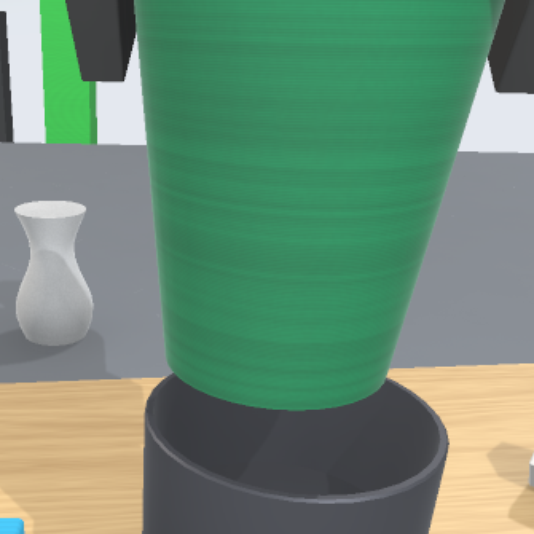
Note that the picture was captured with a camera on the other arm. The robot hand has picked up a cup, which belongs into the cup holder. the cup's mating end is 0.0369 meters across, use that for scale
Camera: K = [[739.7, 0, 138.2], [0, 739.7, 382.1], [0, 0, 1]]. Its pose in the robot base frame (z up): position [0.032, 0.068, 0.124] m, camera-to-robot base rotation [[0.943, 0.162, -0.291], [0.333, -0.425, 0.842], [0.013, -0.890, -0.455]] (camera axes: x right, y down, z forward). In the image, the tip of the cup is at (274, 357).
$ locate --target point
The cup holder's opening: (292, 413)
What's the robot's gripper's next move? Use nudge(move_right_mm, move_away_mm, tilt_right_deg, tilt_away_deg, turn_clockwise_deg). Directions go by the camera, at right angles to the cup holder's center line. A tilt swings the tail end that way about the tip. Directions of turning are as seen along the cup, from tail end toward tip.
nudge(4.2, 0.5, 0, 0, 0)

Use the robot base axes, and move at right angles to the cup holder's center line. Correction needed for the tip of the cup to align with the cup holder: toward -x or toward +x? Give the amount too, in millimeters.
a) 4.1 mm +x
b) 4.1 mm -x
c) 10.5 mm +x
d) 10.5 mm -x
a

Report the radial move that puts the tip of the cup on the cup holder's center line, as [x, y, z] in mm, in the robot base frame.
[4.1, 1.0, 0.0]

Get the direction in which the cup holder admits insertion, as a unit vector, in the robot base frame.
[0.00, 0.00, -1.00]

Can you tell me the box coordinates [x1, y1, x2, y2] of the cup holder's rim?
[154, 354, 439, 494]

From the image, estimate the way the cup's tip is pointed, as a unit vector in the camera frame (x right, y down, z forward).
[-0.01, 0.89, 0.45]

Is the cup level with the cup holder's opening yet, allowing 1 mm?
no

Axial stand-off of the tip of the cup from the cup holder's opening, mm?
10.5 mm

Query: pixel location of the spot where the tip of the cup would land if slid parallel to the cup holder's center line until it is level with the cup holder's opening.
(268, 411)
